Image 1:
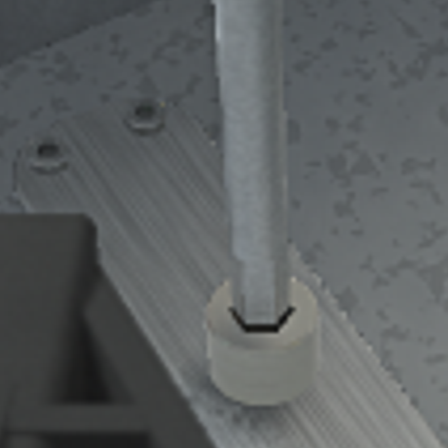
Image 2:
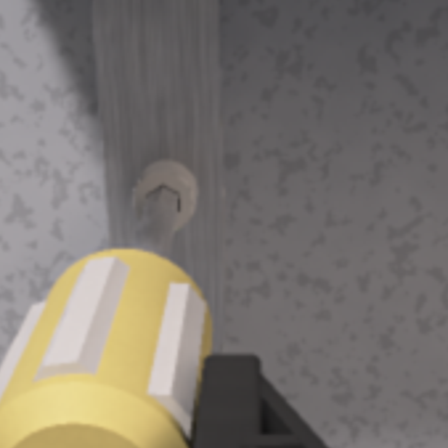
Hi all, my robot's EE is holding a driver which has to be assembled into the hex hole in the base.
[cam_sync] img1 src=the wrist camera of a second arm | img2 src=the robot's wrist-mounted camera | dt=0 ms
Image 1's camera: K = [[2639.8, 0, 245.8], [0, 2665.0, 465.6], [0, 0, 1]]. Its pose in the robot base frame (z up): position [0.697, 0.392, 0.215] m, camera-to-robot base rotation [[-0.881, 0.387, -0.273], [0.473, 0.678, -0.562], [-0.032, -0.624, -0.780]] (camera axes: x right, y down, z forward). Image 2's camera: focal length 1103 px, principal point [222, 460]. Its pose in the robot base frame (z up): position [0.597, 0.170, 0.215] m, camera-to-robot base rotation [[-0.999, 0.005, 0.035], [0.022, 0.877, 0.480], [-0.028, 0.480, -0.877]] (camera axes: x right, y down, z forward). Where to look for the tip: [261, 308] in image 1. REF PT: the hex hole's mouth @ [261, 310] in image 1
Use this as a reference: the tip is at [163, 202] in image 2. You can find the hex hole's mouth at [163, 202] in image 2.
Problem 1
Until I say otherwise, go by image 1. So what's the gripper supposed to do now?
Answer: It's lined up and straight, so guide it straight in.
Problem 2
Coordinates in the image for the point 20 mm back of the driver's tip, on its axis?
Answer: [255, 170]
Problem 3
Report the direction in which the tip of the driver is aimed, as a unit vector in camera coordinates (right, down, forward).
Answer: [0.03, 0.62, 0.78]
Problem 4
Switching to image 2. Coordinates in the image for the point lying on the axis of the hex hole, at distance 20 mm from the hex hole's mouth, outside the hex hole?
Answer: [155, 234]
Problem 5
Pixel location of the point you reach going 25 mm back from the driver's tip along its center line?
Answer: [152, 243]
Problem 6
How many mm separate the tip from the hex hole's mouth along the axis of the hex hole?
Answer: 0 mm
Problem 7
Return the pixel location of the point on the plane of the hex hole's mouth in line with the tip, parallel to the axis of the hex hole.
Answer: [163, 201]
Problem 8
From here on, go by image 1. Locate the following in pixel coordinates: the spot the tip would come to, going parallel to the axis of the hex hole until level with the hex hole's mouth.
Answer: [261, 309]
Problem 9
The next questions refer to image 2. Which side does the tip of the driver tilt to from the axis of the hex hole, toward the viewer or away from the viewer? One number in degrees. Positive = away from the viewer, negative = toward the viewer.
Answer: 0
